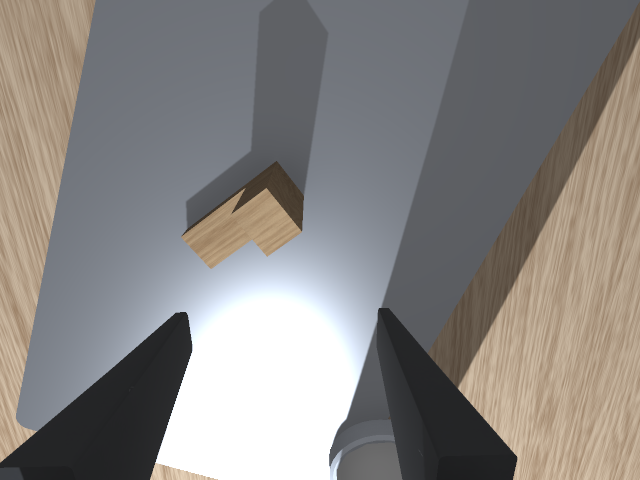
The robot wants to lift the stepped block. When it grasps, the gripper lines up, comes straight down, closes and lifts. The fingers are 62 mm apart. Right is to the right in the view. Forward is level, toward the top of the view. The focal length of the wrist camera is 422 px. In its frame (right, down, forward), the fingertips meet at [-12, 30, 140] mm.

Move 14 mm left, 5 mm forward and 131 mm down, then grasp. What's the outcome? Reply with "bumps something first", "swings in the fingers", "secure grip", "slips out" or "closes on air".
secure grip
